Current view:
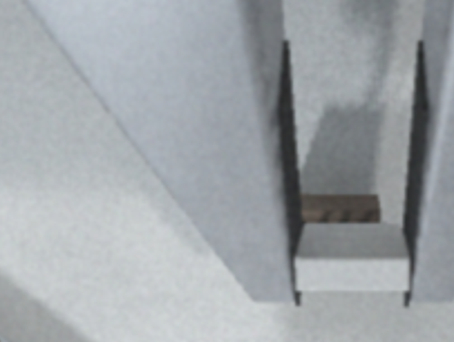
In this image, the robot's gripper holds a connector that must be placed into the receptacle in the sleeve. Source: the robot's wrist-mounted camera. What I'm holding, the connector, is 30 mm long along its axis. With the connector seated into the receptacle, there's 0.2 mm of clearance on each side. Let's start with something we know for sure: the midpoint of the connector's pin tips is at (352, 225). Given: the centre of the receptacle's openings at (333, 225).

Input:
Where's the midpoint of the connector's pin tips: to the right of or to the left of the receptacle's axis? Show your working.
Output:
Leading end at (352, 225), receptacle at (333, 225)
Gap along the axis ≈ 0.2 mm
Pushed straight in, it lands at (352, 225)
Its miss has a component of 19.5 px to the right
Scale that way ≈ 5.85 px/mm
Offset = 19.5 / 5.85 = 3.3 mm
Answer: Right

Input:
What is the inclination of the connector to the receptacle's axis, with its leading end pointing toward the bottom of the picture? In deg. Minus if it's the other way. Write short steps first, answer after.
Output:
Leading end at (352, 225)
30 mm back along its center line: (352, 274)
If it were straight, that would be at (352, 274)
The difference has a component of 0.2 px toward the top of the picture
At about 7.26 px/mm, that's 0.2 / 7.26 = 0.0 mm
Its back end leans asin(0.0 / 30) = 0° that way
Answer: 0

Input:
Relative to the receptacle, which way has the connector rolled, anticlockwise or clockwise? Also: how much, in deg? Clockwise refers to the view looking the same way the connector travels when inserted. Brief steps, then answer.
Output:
Across its leading end, its midline runs from (318, 225) to (386, 225)
Matched to the receptacle, that would run from (318, 225) to (386, 225)
So it's rolled about 0°
Answer: 0°
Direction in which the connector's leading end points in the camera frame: [-0.01, -0.33, 0.95]
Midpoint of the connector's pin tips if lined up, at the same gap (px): (333, 226)
